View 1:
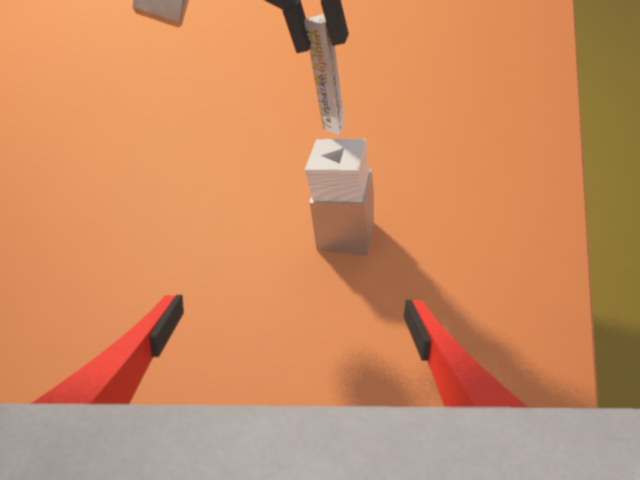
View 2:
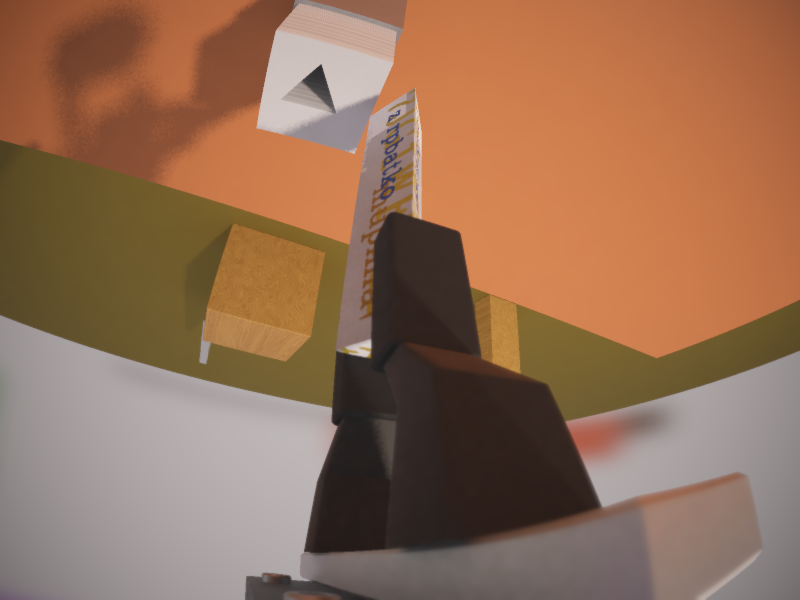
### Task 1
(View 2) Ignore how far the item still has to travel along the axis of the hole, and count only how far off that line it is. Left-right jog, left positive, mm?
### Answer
27.1 mm
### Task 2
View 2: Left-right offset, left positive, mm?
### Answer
-27.1 mm
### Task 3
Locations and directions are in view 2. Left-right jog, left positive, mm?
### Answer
27.1 mm
